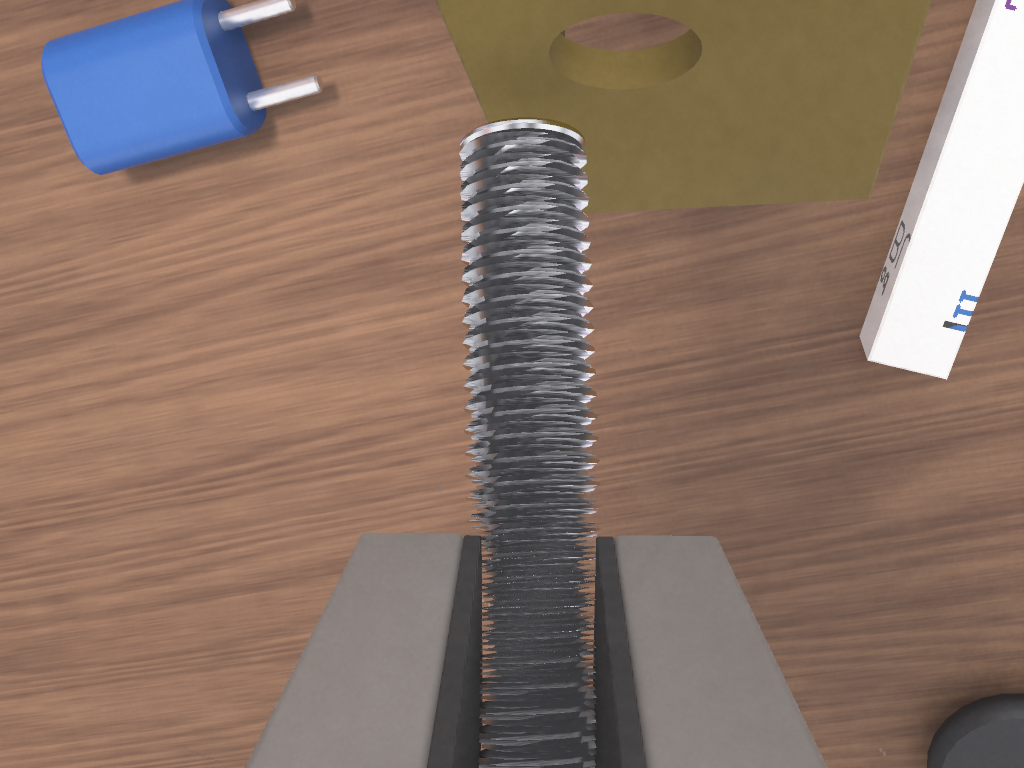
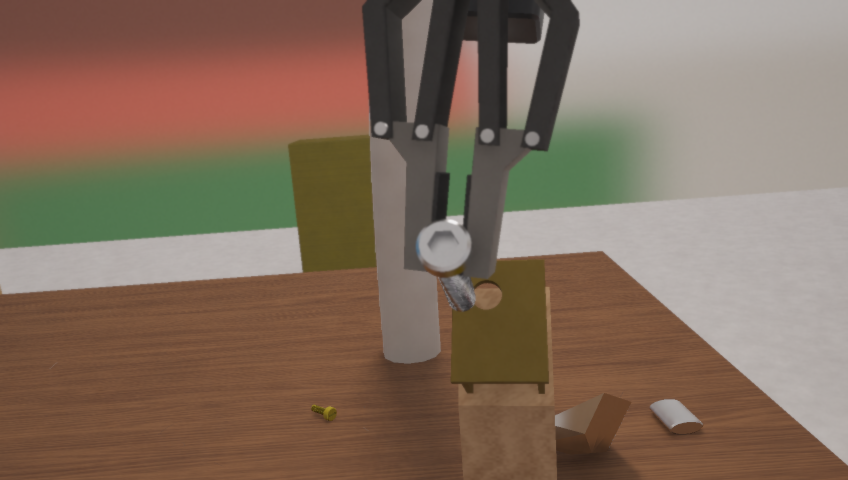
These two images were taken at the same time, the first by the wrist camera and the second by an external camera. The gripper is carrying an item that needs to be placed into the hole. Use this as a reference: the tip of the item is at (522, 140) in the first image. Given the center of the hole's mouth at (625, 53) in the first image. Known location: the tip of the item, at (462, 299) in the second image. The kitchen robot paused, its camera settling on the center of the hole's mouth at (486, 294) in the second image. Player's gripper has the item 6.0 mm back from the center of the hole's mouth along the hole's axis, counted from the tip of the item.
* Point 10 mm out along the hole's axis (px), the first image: (626, 157)
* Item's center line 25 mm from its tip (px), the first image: (530, 408)
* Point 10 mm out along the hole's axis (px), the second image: (484, 286)
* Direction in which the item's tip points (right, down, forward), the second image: [0.14, 0.36, 0.92]
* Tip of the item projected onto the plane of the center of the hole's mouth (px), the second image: (463, 303)
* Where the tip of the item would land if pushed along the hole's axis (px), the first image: (523, 81)

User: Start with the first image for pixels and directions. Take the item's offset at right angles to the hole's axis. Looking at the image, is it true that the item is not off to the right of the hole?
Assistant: Yes

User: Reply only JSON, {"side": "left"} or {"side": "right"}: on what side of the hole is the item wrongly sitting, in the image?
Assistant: {"side": "left"}

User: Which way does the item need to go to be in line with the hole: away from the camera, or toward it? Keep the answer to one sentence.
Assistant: It needs to go toward the camera.

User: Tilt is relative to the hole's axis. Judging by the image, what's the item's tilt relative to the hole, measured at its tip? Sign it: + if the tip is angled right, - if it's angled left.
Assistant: -2.1°

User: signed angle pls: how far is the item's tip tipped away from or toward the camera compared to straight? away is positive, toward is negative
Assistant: -3.2°

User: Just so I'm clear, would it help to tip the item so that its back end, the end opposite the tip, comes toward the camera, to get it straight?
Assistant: Yes

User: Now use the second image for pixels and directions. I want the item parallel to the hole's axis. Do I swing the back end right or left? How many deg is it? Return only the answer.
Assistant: 0.6° left
